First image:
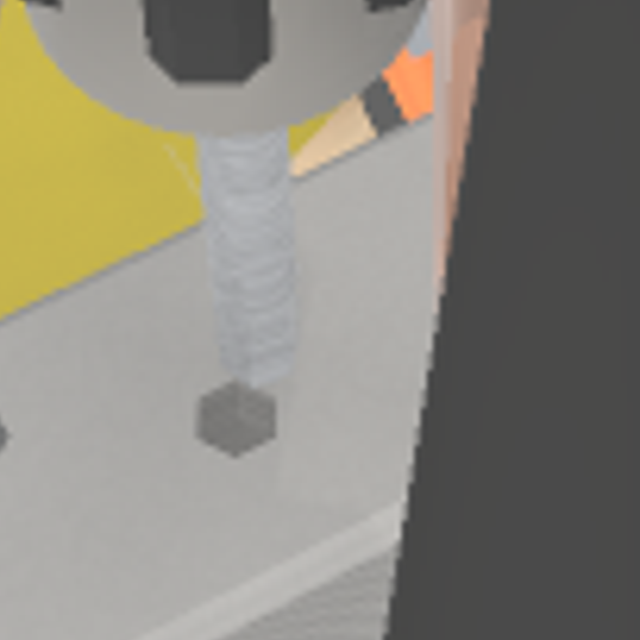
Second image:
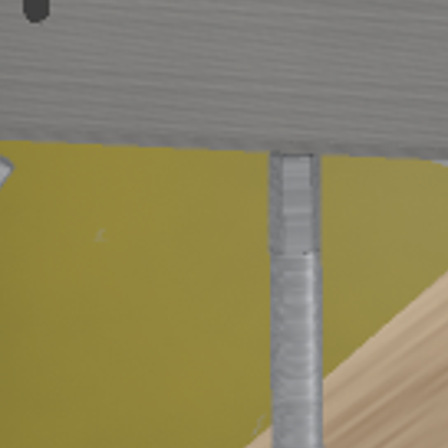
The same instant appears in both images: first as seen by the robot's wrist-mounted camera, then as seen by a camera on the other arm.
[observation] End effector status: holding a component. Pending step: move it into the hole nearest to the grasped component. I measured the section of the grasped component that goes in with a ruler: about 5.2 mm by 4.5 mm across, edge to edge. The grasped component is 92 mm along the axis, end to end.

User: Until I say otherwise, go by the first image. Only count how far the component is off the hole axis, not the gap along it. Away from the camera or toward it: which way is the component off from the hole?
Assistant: away
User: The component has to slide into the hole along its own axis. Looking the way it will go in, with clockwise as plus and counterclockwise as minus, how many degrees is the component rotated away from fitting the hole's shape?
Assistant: +8.9°
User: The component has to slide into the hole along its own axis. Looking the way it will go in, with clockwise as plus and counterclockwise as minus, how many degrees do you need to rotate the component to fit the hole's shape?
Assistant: -8.9°
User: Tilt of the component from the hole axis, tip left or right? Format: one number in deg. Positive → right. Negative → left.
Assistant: 0.8
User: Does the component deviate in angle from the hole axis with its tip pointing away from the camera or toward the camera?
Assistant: Away
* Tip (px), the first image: [259, 353]
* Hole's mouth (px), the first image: [236, 417]
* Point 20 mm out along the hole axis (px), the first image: [225, 236]
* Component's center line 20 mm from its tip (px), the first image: [247, 197]
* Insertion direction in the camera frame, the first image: [-0.02, 0.69, 0.72]
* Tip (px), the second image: [294, 149]
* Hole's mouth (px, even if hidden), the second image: [321, 122]
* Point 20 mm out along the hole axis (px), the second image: [312, 314]
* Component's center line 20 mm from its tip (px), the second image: [296, 345]
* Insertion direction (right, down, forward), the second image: [0.06, -0.98, -0.18]
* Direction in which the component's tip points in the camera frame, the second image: [0.00, -1.00, -0.09]
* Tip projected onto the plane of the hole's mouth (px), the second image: [295, 117]
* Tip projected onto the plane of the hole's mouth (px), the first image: [261, 381]
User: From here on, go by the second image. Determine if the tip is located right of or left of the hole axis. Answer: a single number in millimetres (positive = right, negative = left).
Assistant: -2.5
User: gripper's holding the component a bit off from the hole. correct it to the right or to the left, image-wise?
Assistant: to the right
